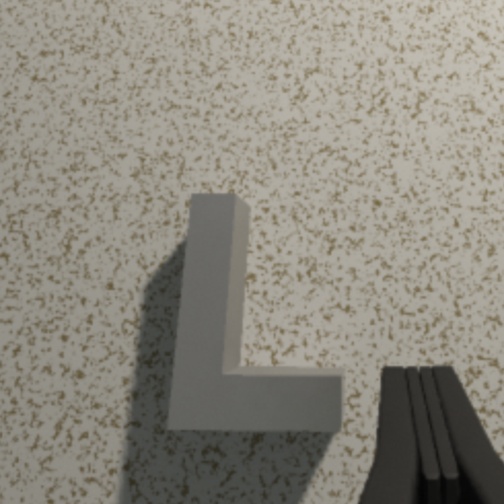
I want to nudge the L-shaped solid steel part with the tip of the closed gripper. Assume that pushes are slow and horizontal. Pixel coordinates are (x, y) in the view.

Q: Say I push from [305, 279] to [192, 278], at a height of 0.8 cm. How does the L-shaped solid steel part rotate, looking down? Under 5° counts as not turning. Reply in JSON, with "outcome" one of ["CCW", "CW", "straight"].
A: {"outcome": "CCW"}
